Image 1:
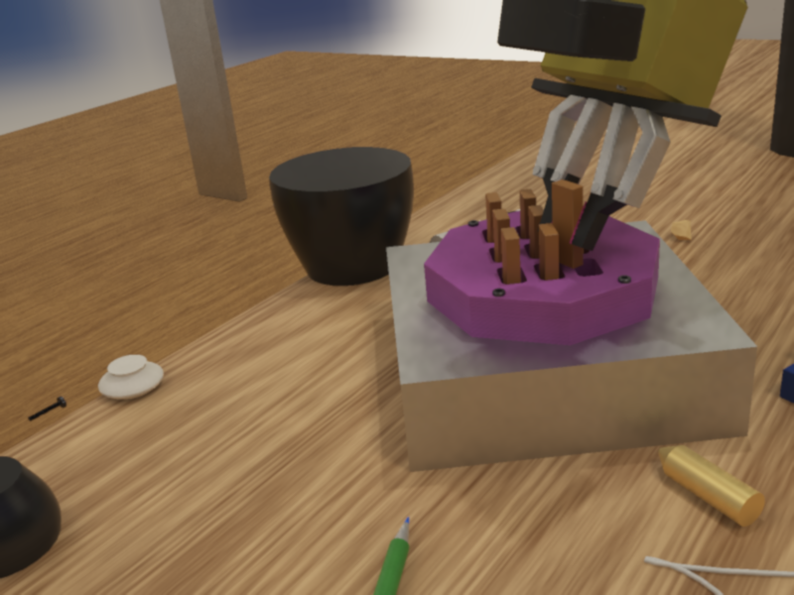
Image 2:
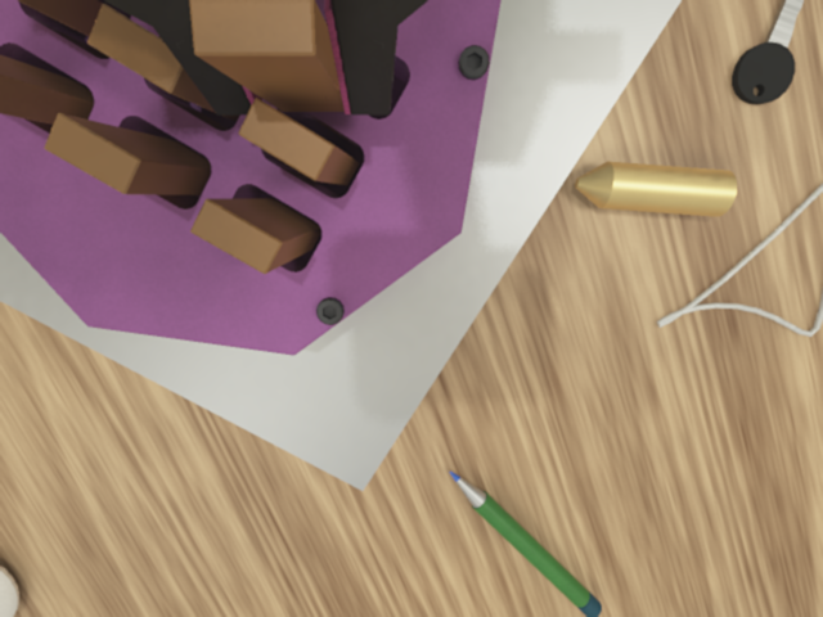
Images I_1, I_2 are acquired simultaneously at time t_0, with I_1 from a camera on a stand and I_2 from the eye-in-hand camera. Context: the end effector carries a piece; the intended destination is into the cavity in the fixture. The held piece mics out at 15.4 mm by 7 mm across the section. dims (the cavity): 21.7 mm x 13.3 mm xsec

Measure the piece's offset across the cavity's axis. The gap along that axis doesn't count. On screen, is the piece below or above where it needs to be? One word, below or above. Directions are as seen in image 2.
below

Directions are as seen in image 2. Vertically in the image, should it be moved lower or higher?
Higher

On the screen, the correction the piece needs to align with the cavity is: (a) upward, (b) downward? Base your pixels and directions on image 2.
(a) upward

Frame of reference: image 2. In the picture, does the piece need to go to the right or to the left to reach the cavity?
It needs to go to the right.

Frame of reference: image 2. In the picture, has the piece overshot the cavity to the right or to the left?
It has overshot to the left.

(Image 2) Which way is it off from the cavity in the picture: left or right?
Left

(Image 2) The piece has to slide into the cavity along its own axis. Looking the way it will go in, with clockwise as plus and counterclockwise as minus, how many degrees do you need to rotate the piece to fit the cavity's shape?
+31.0°
